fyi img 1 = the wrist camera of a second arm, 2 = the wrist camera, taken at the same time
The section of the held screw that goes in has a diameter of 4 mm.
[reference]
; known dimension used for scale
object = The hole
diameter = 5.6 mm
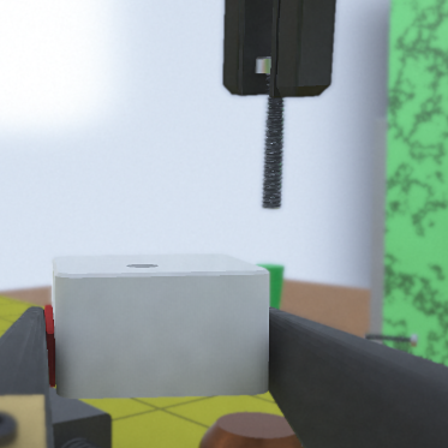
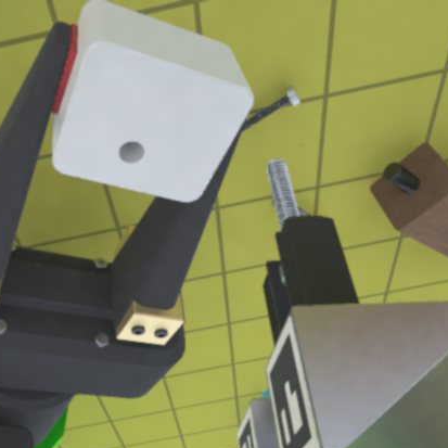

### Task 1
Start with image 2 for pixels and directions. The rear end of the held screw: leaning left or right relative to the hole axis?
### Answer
left

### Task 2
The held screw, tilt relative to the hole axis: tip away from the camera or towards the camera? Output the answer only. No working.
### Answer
towards
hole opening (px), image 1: [142, 265]
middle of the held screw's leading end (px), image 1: [271, 207]
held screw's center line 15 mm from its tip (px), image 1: [274, 127]
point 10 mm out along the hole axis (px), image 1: [142, 208]
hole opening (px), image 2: [131, 152]
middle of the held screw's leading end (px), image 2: [275, 165]
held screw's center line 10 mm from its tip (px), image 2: [285, 202]
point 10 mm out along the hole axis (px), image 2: [136, 181]
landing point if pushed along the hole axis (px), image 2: [263, 139]
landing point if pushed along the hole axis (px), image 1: [270, 256]

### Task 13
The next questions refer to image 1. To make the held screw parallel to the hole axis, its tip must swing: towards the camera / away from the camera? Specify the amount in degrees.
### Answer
towards, 9°
